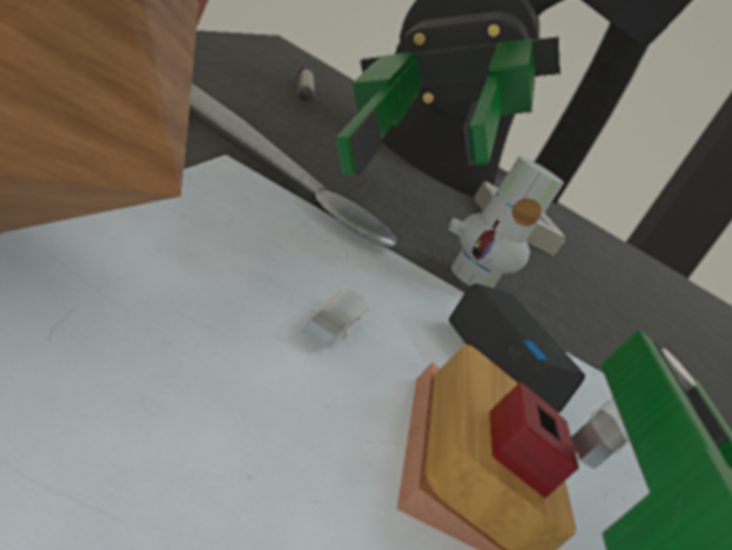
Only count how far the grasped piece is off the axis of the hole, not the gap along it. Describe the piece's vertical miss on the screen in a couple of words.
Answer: Too far down
